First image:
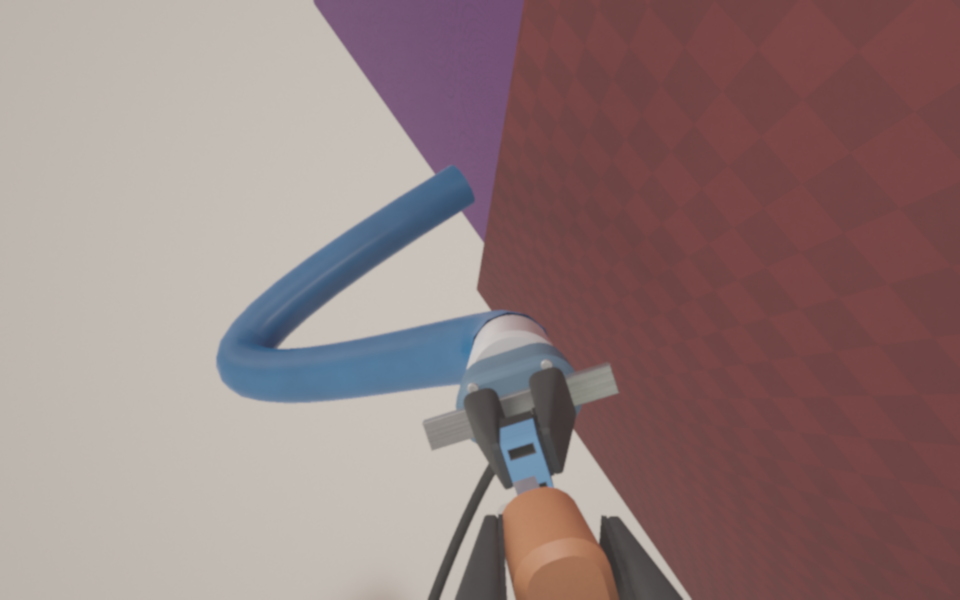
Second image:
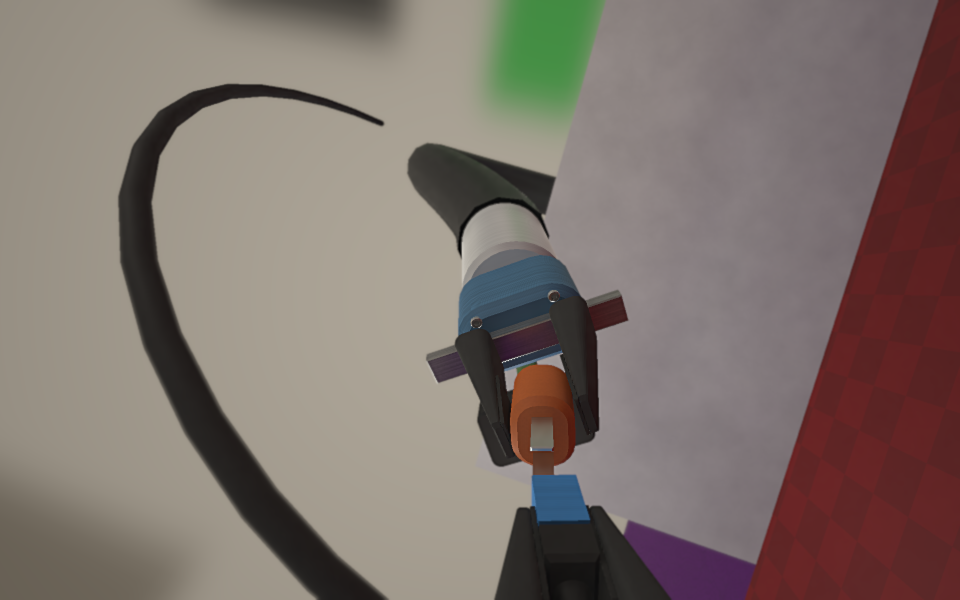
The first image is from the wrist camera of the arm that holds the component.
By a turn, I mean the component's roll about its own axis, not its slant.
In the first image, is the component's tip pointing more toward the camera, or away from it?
away
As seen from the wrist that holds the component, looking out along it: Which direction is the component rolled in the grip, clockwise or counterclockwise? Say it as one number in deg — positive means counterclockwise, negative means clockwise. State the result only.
+16
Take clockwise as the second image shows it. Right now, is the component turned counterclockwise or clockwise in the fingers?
clockwise
